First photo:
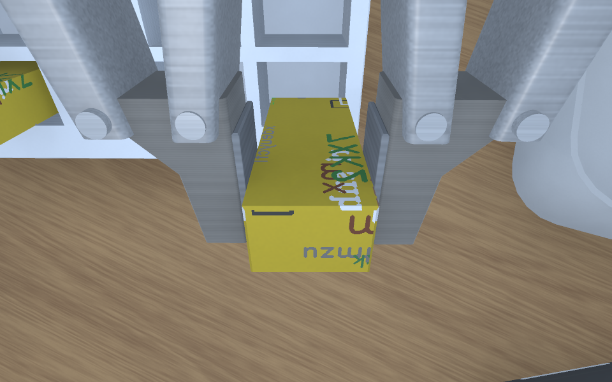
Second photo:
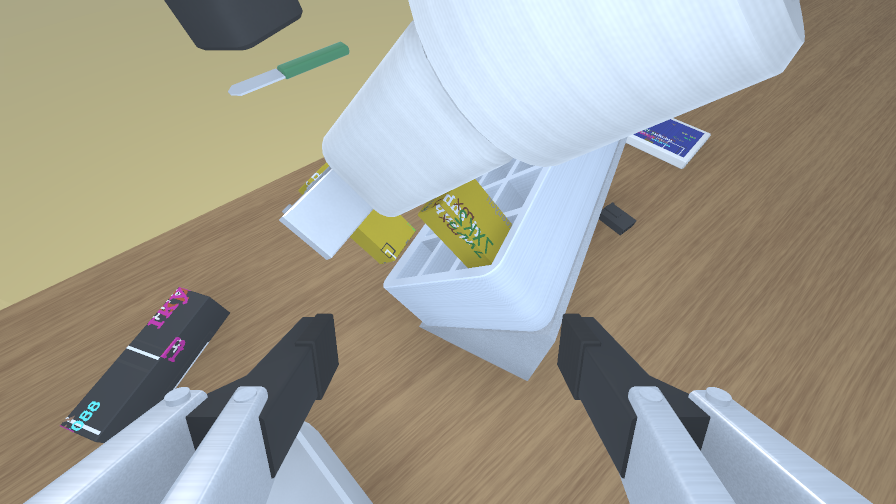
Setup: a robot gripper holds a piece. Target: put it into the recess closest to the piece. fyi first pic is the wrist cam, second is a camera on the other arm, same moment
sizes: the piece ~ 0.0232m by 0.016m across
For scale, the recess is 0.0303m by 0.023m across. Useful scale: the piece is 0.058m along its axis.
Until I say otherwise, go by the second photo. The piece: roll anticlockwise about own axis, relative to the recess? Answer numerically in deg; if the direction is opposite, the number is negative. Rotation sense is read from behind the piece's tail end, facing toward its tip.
0
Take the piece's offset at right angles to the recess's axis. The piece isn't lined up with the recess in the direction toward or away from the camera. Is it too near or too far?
Too far
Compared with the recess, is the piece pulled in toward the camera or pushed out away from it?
Pushed out
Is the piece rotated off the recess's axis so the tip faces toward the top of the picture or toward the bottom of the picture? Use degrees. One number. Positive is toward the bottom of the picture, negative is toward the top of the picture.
-1
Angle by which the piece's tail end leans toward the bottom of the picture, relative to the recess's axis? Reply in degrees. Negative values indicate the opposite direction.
1
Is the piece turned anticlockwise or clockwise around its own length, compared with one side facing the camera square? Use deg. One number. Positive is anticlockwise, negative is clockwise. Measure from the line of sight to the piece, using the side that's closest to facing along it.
27
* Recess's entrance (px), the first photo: (302, 96)
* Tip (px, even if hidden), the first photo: (308, 121)
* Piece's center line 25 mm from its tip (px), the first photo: (309, 156)
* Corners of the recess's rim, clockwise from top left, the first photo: (256, 61), (347, 61), (343, 127), (261, 126)
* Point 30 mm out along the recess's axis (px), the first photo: (299, 130)
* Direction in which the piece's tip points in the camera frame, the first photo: [0.00, -0.56, 0.83]
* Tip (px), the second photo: (398, 247)
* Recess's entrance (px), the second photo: (419, 257)
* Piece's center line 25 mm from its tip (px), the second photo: (366, 217)
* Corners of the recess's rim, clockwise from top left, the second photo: (421, 241), (443, 235), (416, 275), (395, 279)
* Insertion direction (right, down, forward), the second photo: [0.64, 0.66, 0.39]
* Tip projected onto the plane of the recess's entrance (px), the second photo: (412, 261)
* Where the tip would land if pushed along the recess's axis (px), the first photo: (309, 108)
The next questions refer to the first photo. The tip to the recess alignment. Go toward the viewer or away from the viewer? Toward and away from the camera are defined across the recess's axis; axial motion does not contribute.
Toward
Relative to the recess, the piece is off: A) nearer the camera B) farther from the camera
B
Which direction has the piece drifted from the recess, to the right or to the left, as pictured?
It has drifted to the right.
